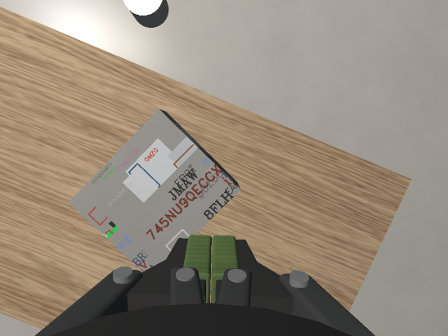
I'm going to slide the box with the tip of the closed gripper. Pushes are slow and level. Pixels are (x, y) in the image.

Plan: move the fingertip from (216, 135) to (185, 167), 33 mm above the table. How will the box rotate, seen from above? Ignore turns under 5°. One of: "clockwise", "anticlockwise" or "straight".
straight
